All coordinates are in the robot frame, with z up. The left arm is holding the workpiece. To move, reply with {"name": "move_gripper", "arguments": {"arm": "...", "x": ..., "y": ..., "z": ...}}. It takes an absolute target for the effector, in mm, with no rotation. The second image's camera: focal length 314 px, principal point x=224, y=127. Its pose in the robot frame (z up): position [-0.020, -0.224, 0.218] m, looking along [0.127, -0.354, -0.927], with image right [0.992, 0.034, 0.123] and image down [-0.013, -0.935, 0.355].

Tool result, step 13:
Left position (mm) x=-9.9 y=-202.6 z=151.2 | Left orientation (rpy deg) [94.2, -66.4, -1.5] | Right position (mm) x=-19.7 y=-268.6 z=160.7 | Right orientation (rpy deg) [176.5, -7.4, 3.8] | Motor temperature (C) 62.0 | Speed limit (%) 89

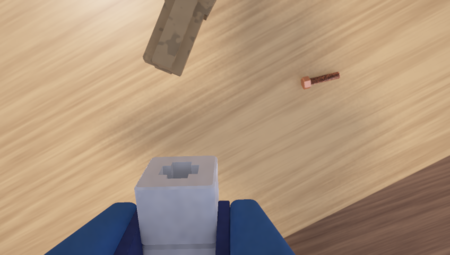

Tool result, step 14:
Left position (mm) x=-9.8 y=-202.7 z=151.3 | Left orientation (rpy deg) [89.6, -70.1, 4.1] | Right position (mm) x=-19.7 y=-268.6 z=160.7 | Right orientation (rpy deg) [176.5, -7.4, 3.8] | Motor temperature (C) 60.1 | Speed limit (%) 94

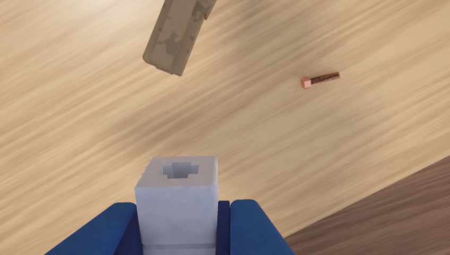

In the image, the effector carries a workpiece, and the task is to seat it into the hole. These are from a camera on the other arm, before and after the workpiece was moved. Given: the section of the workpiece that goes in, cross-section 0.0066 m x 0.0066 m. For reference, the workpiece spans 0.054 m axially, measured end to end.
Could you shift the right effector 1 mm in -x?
{"name": "move_gripper", "arguments": {"arm": "right", "x": -20.7, "y": -268.6, "z": 160.7}}
